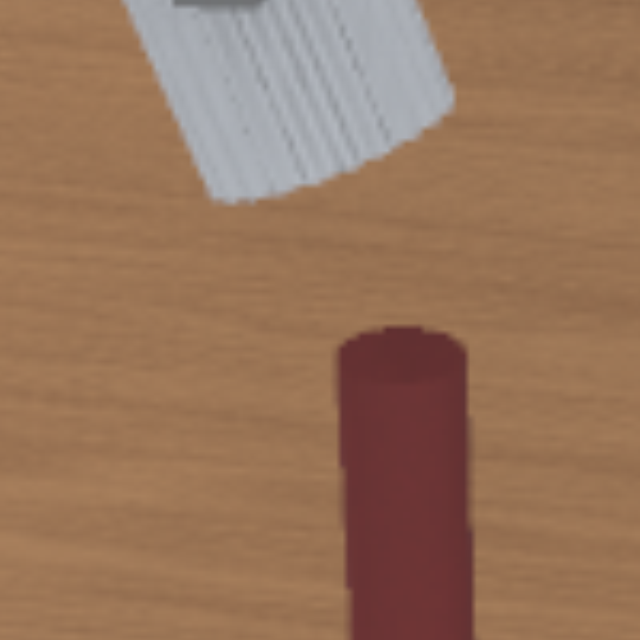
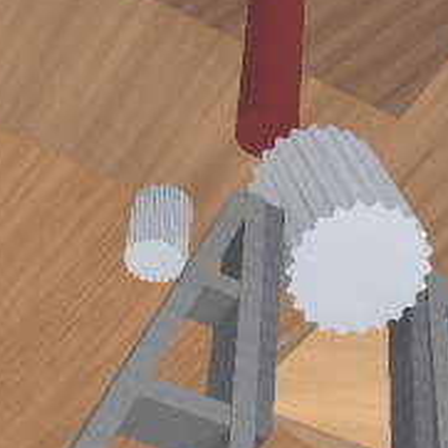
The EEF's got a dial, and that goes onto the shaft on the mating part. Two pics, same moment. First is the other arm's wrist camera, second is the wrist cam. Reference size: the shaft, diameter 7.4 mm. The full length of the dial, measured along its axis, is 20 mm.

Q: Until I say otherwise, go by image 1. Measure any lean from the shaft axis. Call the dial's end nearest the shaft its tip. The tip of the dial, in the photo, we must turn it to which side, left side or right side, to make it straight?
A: left
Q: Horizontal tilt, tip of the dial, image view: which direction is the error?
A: Right
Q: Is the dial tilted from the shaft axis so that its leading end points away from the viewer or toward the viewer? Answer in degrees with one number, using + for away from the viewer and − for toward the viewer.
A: -9
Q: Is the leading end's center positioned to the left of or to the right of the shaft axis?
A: left
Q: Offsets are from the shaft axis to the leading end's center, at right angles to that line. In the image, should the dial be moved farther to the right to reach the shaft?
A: Yes
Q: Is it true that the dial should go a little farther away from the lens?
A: No
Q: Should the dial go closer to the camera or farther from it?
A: Closer
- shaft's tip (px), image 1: [401, 354]
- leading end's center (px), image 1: [332, 146]
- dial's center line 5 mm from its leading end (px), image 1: [297, 63]
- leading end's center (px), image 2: [314, 186]
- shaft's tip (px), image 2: [266, 134]
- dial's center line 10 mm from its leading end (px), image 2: [336, 226]
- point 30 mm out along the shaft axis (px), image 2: [252, 326]
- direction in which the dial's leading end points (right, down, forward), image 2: [-0.28, -0.42, 0.86]
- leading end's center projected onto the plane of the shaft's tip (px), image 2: [316, 125]
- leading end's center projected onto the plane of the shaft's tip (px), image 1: [341, 318]
